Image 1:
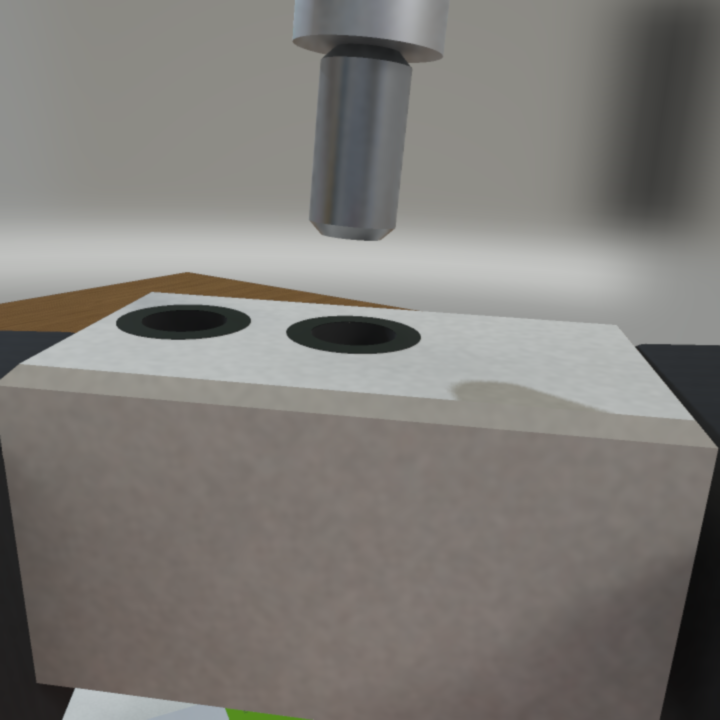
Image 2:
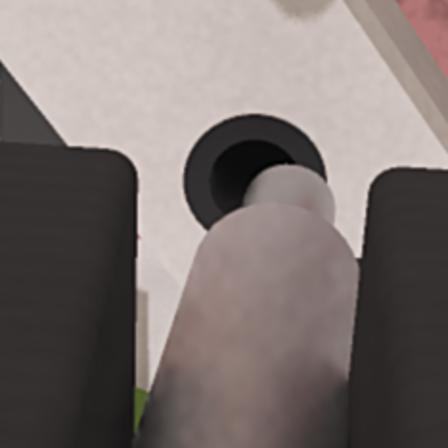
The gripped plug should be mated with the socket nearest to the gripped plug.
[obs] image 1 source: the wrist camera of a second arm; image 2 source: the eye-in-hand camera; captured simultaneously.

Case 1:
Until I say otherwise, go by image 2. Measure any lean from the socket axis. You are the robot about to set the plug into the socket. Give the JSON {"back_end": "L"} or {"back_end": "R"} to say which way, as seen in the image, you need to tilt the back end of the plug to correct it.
{"back_end": "R"}
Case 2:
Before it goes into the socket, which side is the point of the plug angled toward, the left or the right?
It's angled toward the right.
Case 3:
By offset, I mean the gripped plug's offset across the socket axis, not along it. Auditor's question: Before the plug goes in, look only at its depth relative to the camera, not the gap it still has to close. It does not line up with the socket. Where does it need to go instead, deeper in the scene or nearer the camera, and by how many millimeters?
Deeper in the scene, 2 mm
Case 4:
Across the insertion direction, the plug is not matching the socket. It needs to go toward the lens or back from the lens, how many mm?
Back from the lens, 2 mm.
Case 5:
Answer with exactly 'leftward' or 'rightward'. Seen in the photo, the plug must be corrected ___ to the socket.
leftward
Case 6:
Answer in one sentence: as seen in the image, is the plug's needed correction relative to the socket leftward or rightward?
Its needed correction is leftward.
